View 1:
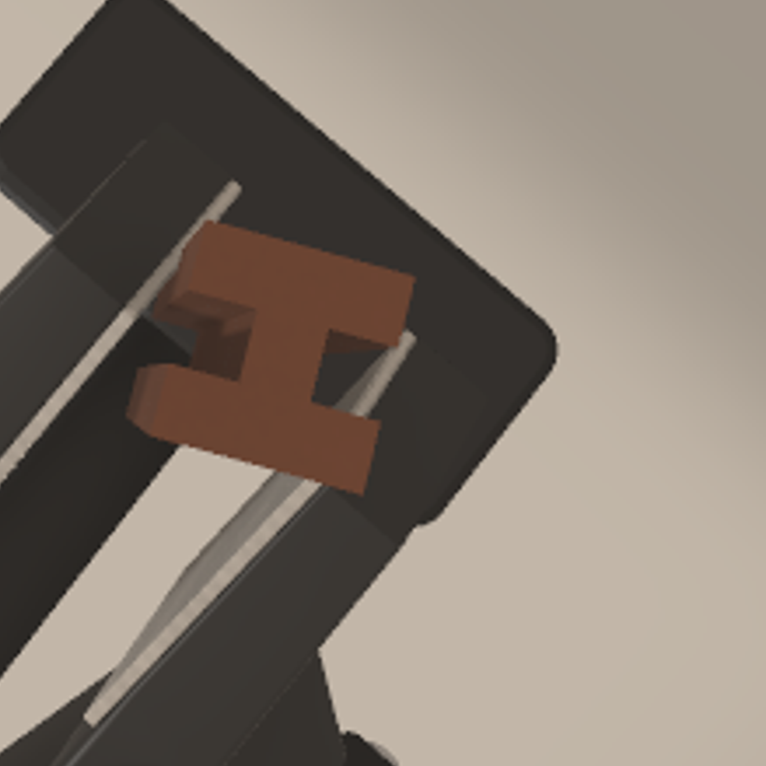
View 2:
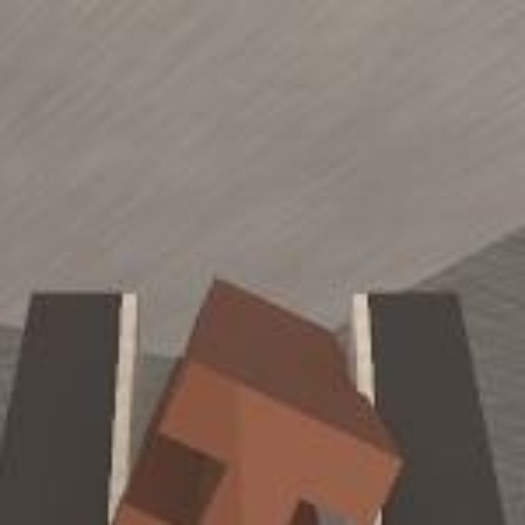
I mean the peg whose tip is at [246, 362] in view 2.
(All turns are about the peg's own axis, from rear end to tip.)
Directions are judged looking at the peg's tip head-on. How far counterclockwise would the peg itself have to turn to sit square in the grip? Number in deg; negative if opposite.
-25
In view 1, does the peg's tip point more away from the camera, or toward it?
Toward
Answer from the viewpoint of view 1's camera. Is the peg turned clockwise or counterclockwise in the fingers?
Counterclockwise
